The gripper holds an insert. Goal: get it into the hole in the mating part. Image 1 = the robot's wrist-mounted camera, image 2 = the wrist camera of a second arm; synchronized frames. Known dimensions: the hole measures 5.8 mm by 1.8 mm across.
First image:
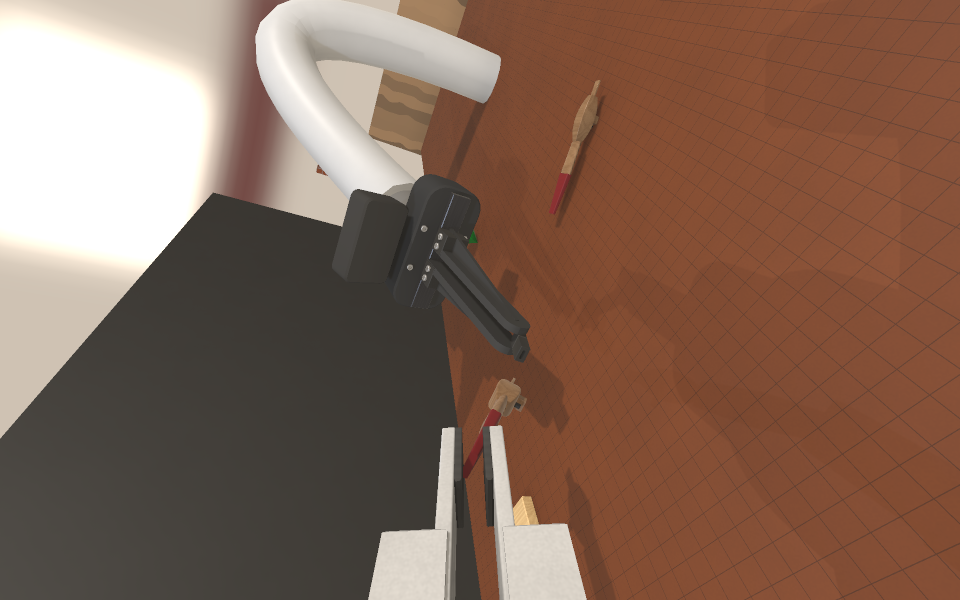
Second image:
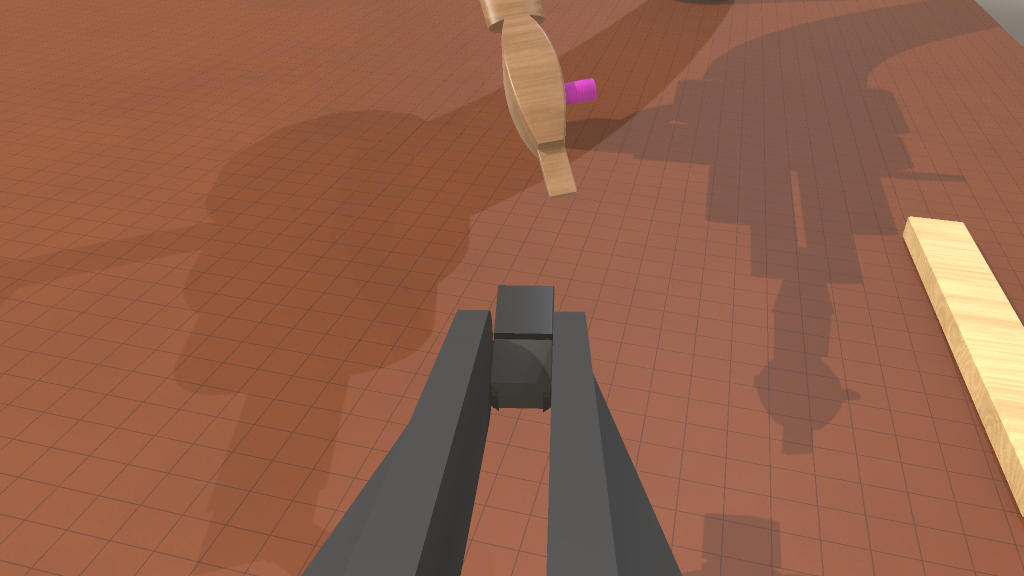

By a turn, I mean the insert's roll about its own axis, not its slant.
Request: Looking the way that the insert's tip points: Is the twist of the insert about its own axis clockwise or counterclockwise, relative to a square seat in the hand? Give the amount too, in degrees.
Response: clockwise, 28°

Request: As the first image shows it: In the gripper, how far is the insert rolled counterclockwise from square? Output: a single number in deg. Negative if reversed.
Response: -28

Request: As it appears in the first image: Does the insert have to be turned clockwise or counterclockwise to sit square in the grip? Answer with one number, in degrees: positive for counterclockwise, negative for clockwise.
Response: 28

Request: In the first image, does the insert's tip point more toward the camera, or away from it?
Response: away
